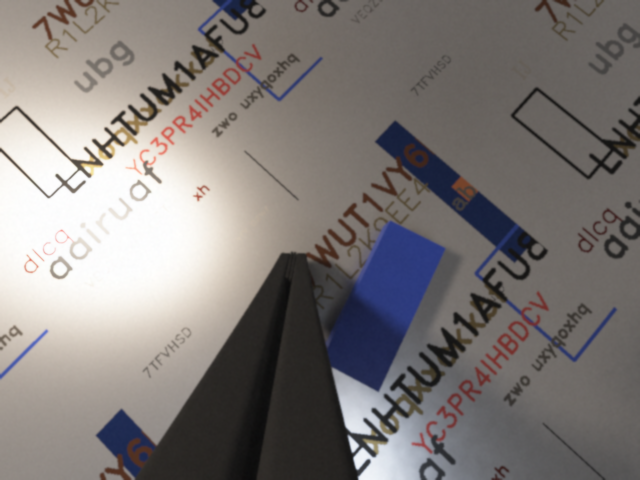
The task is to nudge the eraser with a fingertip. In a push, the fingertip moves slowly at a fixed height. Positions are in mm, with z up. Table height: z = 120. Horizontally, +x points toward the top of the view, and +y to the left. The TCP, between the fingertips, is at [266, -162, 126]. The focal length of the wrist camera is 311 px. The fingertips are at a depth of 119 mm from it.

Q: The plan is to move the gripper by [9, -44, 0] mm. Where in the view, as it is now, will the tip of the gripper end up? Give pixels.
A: [407, 246]

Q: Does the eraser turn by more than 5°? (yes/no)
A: yes

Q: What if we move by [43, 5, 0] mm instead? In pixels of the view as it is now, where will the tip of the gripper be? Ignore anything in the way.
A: [282, 162]
